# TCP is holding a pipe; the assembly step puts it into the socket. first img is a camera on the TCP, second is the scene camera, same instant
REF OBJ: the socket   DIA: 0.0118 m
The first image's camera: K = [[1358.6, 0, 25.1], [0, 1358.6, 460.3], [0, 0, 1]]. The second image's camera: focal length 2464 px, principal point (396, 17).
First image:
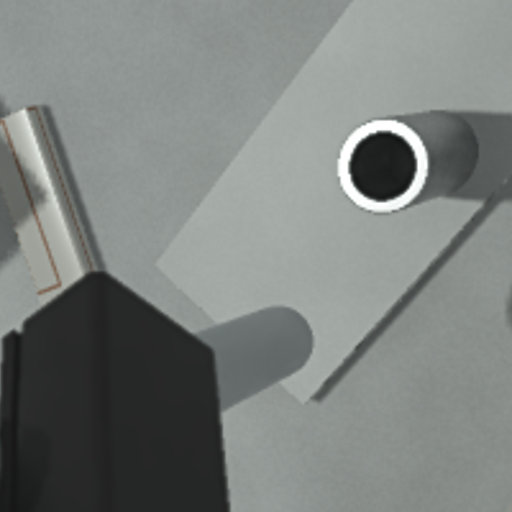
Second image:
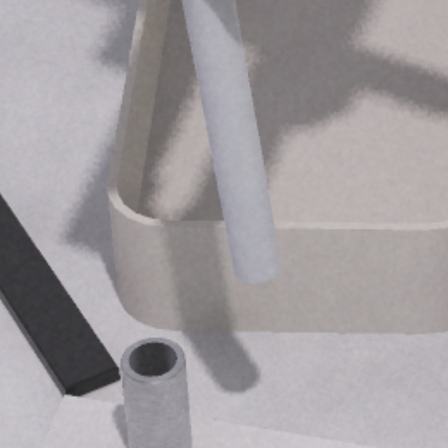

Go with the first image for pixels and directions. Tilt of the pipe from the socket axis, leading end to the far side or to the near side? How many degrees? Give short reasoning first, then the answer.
If it were straight, the pipe would be seen about 24° from end-on
It's seen about 17° from end-on
Its back end leans 24 - 17 = 7° to the near side, so its leading end points to the far side
Final answer: 7° to the far side

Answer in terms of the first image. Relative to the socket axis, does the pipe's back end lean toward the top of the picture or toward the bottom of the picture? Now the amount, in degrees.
1° up

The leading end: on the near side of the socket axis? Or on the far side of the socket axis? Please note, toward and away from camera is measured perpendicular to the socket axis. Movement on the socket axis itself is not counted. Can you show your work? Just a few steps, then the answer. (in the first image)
The first image: leading end at (278, 341), socket at (382, 166)
The second image: leading end at (257, 267), socket at (152, 359)
Let g be the gap along the axis, d the offset away from the first image's camera, and s the offset downward in the first image
s ≈ 20.8 mm
In the first image it looks 20.7 mm out along the axis: 0.3 g + 0.94 d - 0.14 s = 20.7
In the second image it looks 19.0 mm out along the axis: 0.71 g - 0.54 d + 0.45 s = 19.0
Solving: g = 26.3 mm, d = 16.7 mm
Final answer: far side

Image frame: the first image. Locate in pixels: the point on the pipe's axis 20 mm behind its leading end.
(241, 357)

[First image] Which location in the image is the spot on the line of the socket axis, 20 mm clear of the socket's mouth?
(342, 176)

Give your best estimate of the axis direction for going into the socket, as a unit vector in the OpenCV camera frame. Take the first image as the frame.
[0.52, -0.25, 0.81]

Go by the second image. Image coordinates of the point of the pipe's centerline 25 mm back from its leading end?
(242, 184)

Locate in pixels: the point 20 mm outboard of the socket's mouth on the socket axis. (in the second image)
(147, 299)

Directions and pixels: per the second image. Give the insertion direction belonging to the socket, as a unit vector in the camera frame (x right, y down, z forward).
[0.00, 0.80, 0.61]

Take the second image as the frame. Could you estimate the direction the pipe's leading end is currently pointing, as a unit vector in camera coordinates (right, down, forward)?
[0.11, 0.83, 0.55]

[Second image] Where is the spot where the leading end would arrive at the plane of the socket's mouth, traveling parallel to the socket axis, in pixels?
(261, 346)

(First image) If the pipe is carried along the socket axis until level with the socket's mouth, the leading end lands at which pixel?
(333, 314)

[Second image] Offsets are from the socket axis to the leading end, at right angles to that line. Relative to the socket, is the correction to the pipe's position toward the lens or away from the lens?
Toward the lens

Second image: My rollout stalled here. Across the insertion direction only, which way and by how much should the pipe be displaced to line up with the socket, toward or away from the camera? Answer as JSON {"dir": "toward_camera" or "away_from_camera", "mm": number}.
{"dir": "toward_camera", "mm": 1.4}
